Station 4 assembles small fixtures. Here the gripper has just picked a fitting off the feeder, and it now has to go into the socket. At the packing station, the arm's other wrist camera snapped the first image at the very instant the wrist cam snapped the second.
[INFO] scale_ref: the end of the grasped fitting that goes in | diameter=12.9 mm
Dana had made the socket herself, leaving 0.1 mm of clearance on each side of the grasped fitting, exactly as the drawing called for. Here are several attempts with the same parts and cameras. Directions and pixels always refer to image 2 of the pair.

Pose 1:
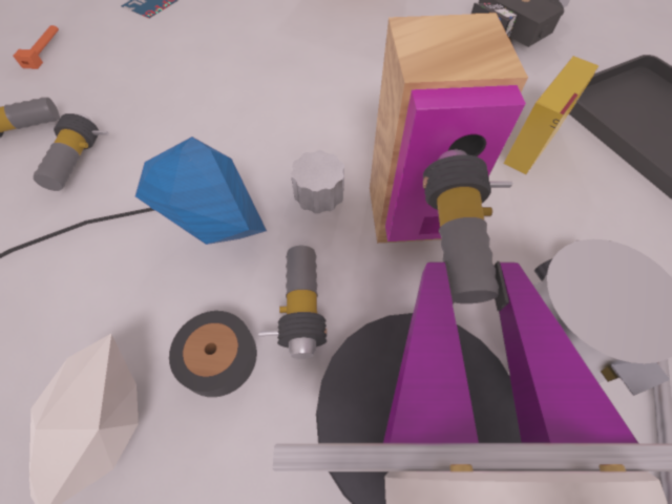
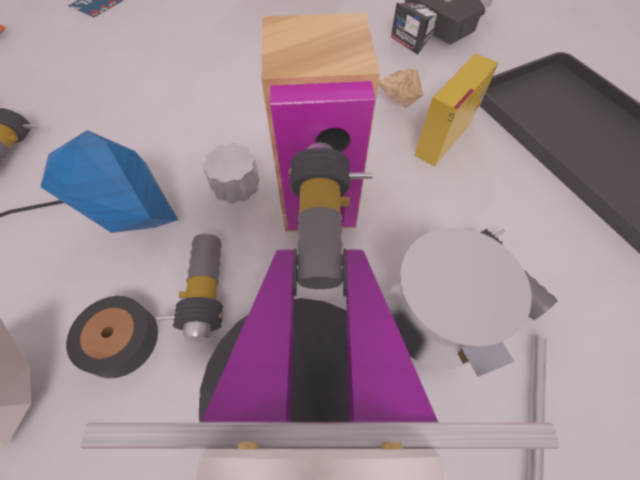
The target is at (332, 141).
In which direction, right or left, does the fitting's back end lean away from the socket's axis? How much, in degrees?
Left, 4°
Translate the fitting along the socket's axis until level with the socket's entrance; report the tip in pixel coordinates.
(319, 147)

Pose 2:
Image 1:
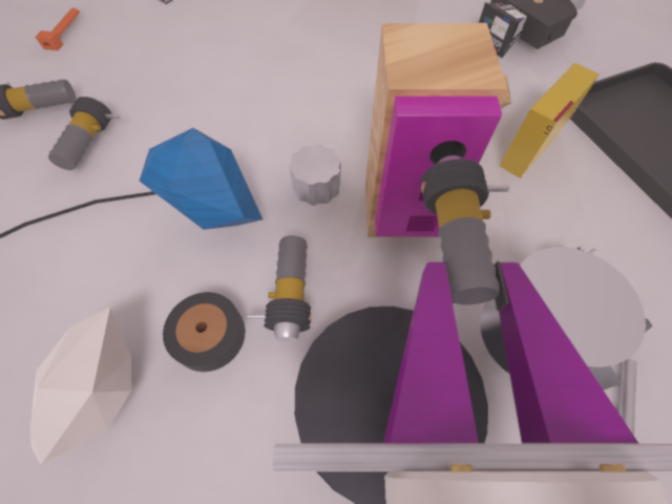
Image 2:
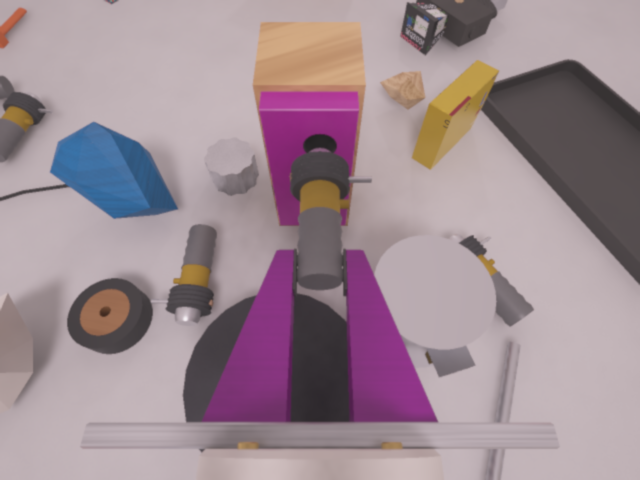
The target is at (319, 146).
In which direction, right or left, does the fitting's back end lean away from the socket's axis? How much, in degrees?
0°
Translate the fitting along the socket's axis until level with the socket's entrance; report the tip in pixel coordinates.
(319, 146)

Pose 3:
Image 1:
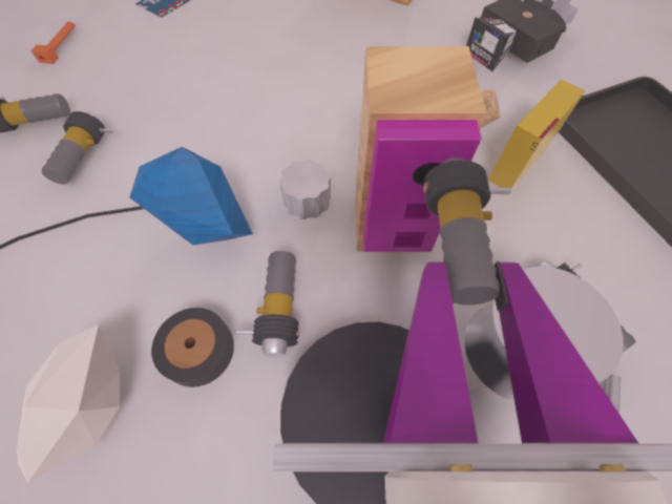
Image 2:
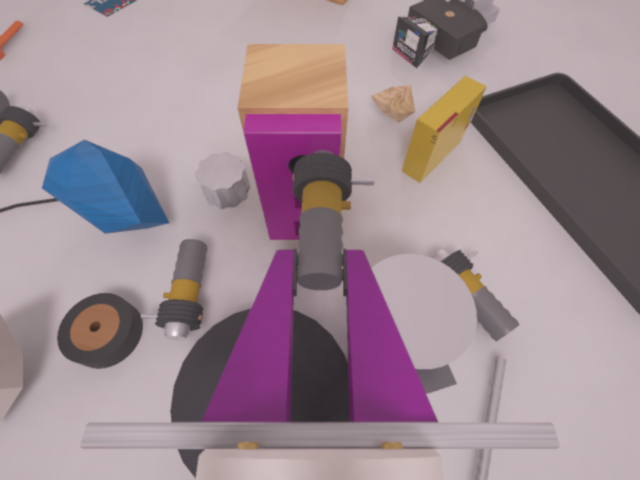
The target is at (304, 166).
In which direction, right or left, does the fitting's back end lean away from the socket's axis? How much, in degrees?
Left, 2°
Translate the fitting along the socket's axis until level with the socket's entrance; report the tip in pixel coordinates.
(323, 158)

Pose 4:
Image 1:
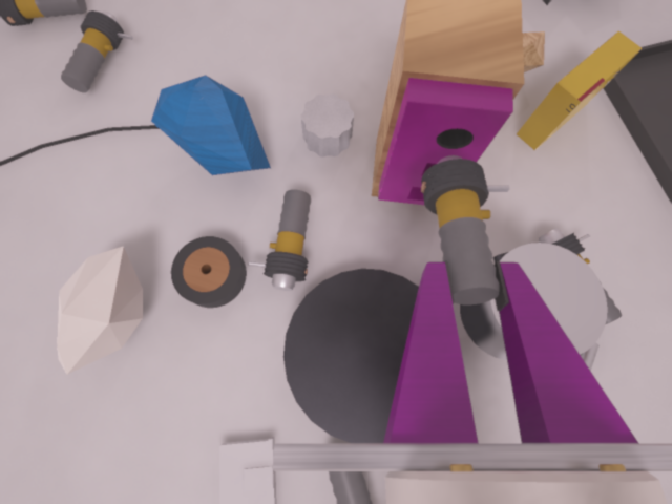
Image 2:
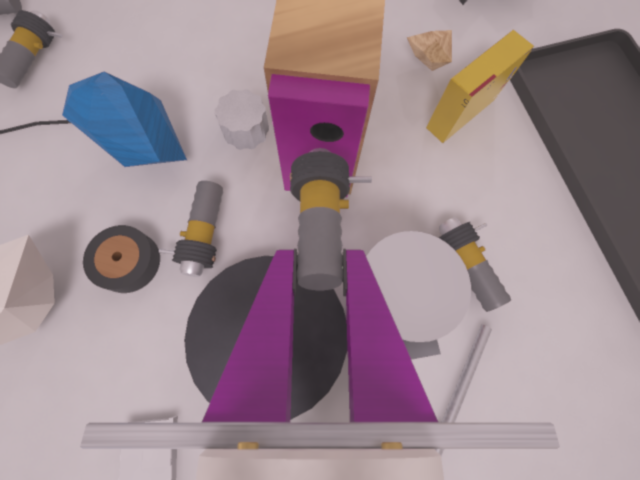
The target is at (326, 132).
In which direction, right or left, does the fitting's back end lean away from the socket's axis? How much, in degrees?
Right, 6°
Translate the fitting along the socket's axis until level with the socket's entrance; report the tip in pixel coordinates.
(323, 132)

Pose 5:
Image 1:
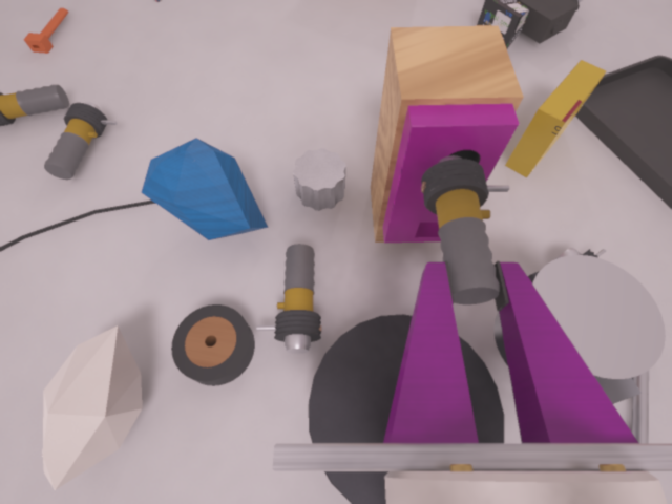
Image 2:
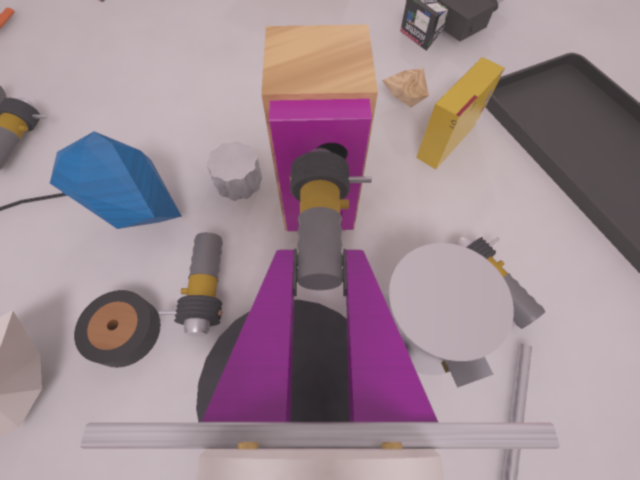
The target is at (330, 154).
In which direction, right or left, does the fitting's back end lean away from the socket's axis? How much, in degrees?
Left, 2°
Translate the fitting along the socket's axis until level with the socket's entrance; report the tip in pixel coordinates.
(319, 156)
